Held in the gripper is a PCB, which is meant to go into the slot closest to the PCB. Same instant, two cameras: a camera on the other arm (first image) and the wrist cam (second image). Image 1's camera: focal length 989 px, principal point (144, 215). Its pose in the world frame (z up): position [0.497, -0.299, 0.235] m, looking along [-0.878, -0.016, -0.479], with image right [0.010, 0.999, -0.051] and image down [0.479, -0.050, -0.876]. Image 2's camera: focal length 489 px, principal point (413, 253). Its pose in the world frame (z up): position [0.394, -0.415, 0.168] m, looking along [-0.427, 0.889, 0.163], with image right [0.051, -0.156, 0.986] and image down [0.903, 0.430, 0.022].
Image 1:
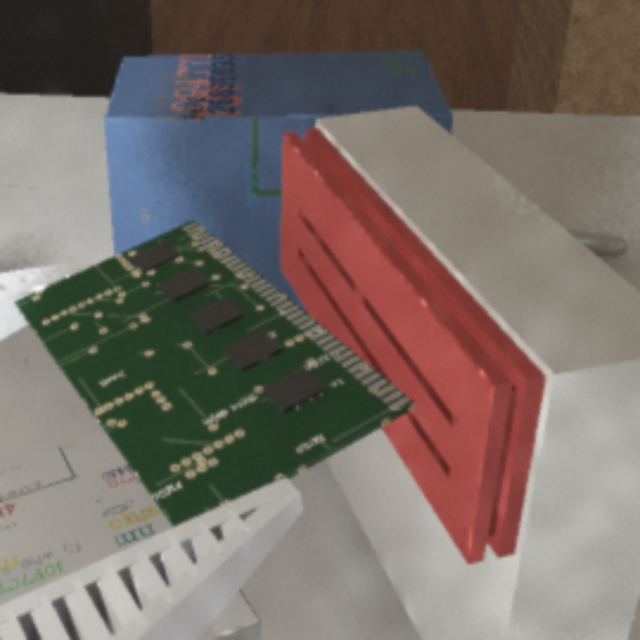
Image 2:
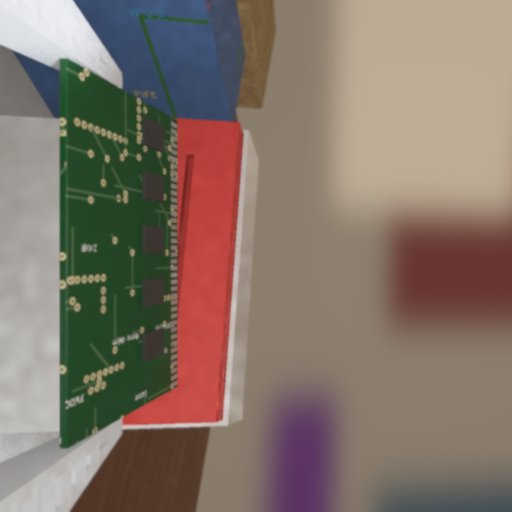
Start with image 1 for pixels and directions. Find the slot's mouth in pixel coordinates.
(364, 301)
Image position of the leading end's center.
(287, 299)
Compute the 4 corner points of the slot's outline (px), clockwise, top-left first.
(301, 209), (453, 415), (452, 427), (300, 219)
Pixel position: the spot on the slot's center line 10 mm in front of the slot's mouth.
(318, 308)
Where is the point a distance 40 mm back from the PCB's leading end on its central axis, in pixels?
(114, 385)
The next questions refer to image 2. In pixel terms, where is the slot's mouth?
(179, 266)
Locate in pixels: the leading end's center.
(175, 253)
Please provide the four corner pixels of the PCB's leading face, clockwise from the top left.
(172, 126), (177, 126), (177, 380), (172, 380)
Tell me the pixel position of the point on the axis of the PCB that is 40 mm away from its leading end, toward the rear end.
(85, 253)
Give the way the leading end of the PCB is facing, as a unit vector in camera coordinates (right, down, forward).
[0.00, 0.00, 1.00]
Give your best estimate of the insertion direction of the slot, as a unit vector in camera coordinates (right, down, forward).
[-0.16, 0.25, 0.95]
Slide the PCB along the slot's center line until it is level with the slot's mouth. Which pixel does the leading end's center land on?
(190, 266)
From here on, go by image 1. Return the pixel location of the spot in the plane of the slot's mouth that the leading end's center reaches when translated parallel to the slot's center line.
(365, 286)
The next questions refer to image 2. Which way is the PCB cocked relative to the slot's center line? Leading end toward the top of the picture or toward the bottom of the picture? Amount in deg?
Up, 15°
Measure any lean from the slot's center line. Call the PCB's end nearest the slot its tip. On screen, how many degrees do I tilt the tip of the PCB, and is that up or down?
15°, down
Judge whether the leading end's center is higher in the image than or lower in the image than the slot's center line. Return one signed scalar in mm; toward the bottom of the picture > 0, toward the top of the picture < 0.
-0.2
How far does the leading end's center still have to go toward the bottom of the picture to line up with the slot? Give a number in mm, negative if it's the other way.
0.2
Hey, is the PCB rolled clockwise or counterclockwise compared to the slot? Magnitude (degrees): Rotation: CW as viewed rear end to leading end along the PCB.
0°
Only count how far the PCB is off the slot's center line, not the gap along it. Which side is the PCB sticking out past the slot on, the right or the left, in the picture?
right
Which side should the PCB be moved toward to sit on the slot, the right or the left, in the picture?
left
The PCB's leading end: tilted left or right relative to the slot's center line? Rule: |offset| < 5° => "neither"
Right
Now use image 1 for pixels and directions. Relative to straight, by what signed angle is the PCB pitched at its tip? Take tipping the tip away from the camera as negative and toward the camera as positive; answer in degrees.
-6°
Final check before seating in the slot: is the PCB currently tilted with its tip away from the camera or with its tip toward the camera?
It is tilted with its tip 6° away from the camera.
